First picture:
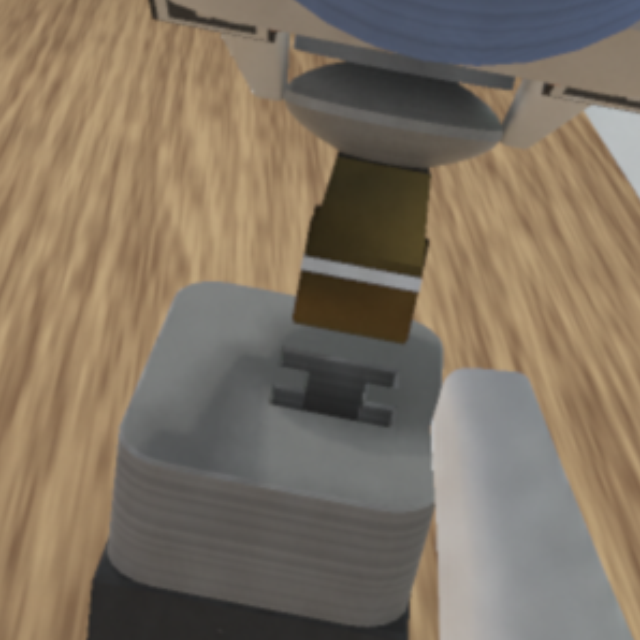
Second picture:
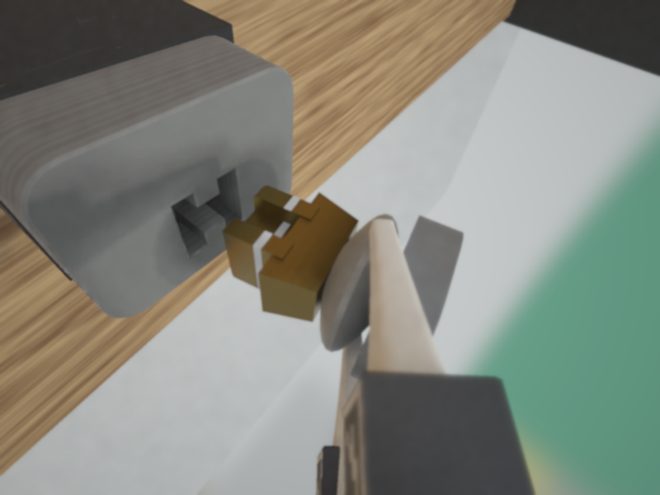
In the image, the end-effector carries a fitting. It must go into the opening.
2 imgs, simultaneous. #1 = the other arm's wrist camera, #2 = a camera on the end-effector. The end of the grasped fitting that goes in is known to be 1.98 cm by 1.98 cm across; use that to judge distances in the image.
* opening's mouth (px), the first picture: [336, 386]
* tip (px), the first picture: [350, 322]
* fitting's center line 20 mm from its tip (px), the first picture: [373, 205]
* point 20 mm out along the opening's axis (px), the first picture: [358, 282]
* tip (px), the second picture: [247, 230]
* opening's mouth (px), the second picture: [212, 214]
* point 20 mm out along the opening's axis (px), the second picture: [262, 251]
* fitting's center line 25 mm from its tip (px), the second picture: [326, 266]
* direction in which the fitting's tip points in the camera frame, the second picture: [-0.90, -0.39, 0.19]
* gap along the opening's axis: 11.5 mm
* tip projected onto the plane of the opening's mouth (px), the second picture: [219, 210]
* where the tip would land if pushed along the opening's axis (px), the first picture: [337, 379]
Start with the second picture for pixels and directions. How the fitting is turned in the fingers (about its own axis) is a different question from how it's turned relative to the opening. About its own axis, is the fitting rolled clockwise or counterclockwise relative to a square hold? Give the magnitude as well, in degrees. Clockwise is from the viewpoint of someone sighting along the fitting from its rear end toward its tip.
0 deg
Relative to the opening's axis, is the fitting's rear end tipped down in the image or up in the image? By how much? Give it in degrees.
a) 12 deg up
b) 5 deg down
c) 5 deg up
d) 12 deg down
a
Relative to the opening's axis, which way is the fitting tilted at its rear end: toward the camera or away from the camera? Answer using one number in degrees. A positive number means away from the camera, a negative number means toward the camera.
6
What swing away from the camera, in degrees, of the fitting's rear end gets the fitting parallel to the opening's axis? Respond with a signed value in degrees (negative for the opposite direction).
-6
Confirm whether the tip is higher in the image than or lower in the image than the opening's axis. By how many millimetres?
2.1 mm higher
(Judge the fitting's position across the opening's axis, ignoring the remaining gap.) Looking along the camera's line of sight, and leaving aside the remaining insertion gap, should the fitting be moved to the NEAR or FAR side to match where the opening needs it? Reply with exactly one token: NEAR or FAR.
NEAR
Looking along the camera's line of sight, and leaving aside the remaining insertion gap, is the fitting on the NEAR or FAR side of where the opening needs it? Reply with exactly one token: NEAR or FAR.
FAR
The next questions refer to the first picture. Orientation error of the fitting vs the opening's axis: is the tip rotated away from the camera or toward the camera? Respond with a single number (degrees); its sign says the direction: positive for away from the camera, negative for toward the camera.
-13
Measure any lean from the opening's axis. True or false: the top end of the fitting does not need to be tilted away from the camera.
True
